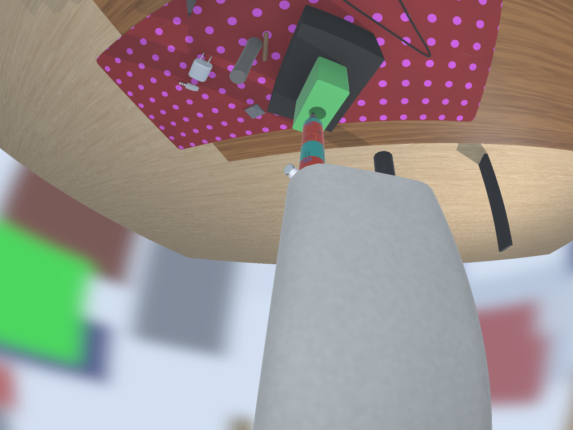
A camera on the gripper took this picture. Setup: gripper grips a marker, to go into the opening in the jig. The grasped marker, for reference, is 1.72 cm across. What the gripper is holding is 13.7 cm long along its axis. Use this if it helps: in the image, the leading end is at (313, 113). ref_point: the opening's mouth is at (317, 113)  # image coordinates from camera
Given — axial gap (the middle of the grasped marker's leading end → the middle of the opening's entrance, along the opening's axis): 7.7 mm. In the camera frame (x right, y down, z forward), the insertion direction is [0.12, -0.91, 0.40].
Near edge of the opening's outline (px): (317, 106)
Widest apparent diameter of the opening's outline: 18 px
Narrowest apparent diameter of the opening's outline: 13 px
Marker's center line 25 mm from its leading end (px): (313, 123)
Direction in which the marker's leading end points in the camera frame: [0.10, -0.73, 0.68]
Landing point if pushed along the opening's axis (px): (313, 108)

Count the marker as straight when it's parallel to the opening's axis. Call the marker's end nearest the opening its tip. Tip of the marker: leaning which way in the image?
Left

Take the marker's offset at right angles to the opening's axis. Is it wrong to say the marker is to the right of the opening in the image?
Yes

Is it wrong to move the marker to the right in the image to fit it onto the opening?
No

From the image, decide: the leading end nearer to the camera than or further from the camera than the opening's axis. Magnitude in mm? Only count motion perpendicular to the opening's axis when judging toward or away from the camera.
6.6 mm nearer

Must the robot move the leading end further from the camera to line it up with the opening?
Yes

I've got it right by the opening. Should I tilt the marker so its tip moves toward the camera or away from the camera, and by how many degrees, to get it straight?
Tip toward the camera, 19°

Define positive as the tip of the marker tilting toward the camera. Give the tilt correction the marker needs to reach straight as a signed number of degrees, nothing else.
19
